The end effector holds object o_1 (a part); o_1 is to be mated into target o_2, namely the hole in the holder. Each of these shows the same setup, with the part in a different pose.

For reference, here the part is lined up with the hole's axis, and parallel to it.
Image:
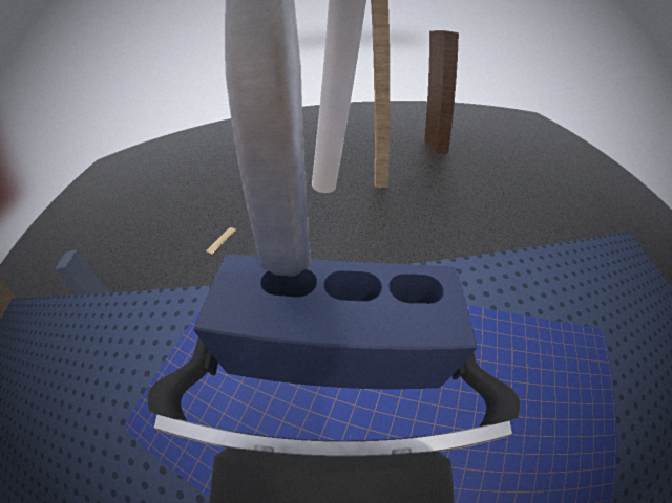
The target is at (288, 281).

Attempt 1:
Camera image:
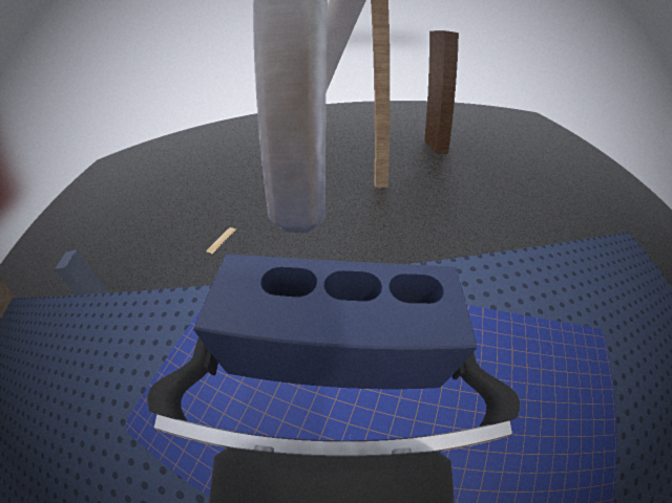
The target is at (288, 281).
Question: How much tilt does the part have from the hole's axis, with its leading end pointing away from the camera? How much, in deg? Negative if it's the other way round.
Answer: -4
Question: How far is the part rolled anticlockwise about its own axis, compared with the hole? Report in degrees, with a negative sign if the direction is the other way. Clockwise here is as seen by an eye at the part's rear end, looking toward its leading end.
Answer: 0

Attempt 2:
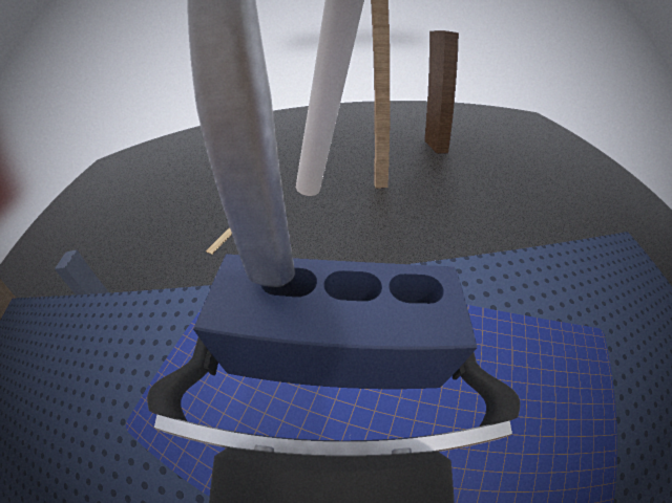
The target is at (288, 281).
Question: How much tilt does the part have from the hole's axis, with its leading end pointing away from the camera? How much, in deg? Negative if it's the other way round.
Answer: 4
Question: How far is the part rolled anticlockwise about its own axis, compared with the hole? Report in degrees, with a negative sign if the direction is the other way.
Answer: 0

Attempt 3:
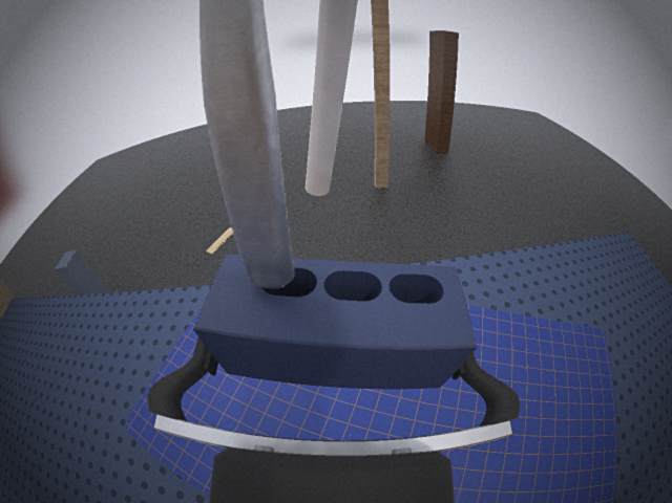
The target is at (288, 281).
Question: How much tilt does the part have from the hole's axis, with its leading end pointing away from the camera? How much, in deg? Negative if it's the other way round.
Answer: 0
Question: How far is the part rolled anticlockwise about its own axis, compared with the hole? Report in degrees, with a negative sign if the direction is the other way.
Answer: 2

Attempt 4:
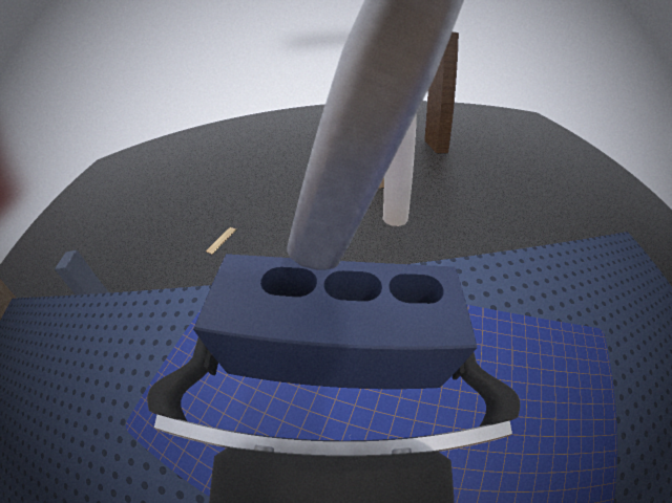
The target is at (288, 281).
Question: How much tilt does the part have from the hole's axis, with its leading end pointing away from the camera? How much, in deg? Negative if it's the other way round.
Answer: 12
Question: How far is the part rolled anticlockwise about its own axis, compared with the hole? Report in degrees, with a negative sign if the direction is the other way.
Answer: 0

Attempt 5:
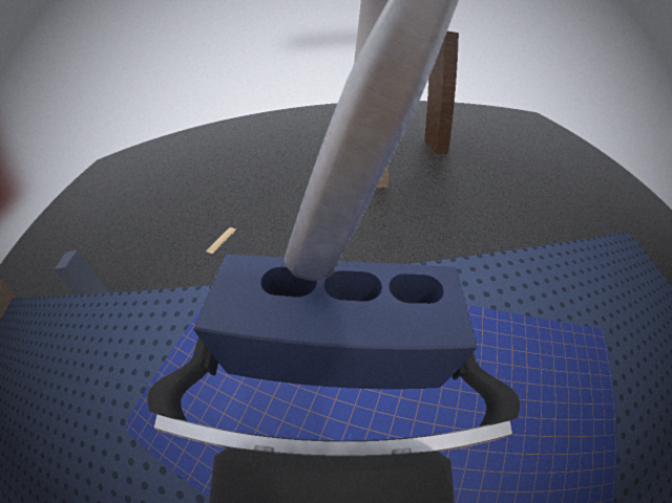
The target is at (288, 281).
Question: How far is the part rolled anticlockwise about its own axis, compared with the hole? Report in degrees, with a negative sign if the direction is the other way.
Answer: 5

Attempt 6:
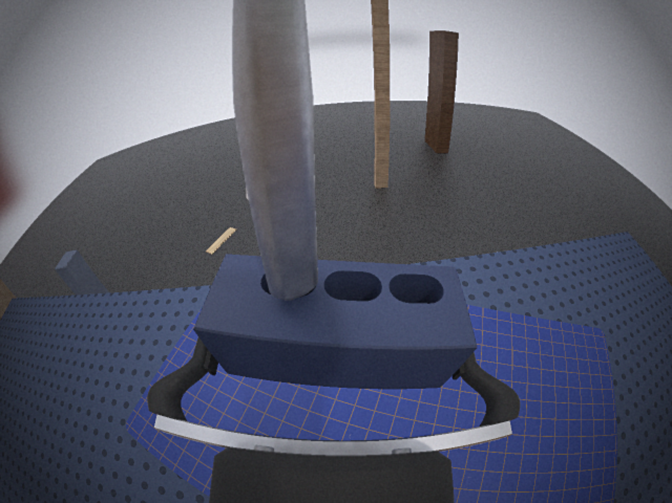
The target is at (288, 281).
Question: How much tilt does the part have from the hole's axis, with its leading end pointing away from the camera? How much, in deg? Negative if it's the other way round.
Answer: 0
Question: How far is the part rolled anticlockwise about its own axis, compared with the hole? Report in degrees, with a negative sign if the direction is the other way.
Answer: 33
